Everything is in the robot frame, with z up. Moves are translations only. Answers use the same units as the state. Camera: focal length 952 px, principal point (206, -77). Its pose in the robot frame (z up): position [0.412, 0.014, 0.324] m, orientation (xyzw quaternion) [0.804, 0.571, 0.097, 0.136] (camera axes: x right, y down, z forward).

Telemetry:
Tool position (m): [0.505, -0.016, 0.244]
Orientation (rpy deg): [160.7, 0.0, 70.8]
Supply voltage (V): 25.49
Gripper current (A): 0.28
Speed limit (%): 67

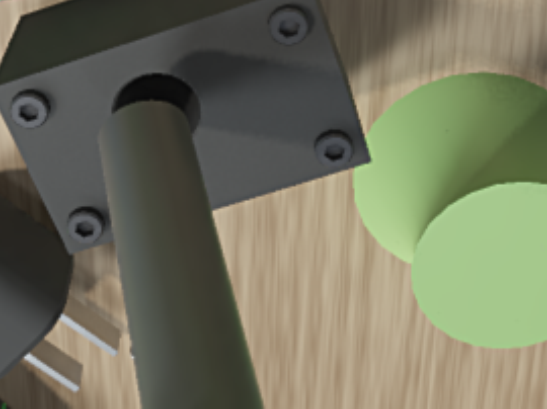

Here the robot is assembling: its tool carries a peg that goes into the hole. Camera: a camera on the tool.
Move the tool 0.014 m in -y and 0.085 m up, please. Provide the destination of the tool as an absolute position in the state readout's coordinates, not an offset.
[0.505, -0.030, 0.329]

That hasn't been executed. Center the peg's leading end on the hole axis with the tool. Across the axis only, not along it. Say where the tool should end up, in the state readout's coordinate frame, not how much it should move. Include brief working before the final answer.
Now at [0.505, -0.016, 0.244]
Move by [0.004, 0.000, 0.000]
x: 0.505 + 0.004 = 0.509
y: -0.016 + 0.000 = -0.016
z: 0.244 + 0.000 = 0.244
=> [0.509, -0.016, 0.244]
